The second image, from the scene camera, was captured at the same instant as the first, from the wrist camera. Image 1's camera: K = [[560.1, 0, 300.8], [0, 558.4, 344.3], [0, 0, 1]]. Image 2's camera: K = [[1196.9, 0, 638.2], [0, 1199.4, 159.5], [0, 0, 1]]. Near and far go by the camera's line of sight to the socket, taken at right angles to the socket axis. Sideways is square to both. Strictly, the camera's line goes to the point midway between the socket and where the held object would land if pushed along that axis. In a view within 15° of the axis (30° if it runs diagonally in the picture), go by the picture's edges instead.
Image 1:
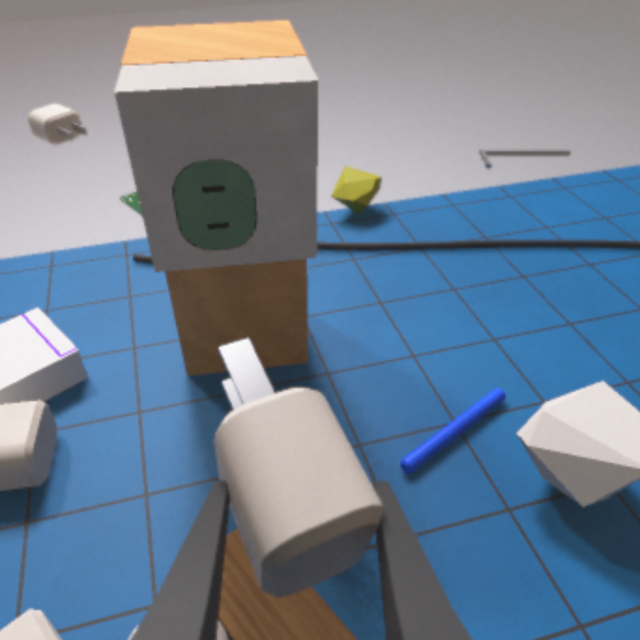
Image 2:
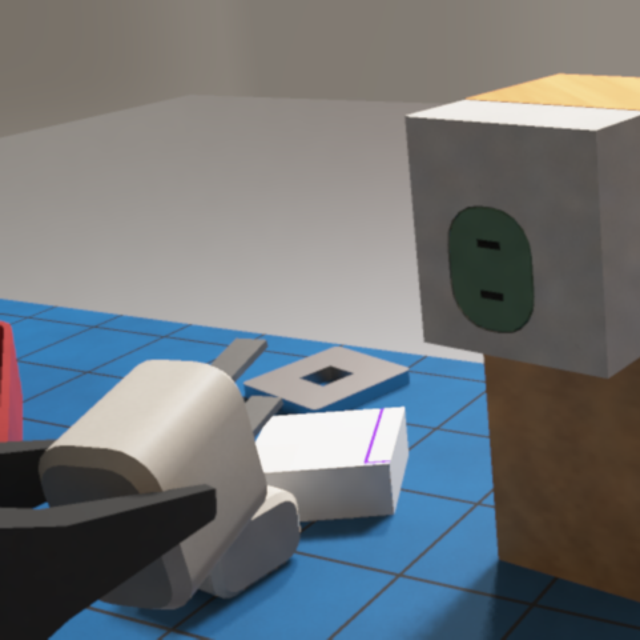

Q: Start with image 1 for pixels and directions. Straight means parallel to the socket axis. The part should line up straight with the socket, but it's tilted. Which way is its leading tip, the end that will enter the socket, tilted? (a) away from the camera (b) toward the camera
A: b

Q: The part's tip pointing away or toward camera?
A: toward

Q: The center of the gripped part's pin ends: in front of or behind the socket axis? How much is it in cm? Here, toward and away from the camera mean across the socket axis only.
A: In front, 0.2 cm

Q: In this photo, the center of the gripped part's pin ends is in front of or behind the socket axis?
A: In front

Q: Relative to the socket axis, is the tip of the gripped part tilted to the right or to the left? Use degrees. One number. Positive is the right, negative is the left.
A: -16

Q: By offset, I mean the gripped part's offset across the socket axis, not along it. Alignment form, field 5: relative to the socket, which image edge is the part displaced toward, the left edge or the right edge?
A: Right edge

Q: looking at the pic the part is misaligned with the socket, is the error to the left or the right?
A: to the right
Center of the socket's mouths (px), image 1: (216, 208)
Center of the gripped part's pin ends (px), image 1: (234, 361)
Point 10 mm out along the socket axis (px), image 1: (217, 224)
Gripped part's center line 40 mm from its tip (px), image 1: (311, 532)
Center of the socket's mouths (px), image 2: (490, 270)
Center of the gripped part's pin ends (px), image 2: (261, 370)
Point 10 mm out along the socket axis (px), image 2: (463, 282)
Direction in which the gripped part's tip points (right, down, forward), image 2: [0.24, -0.41, 0.88]
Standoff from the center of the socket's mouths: 7.2 cm
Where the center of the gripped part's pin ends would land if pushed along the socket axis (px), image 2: (495, 262)
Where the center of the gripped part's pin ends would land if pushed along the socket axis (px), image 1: (221, 201)
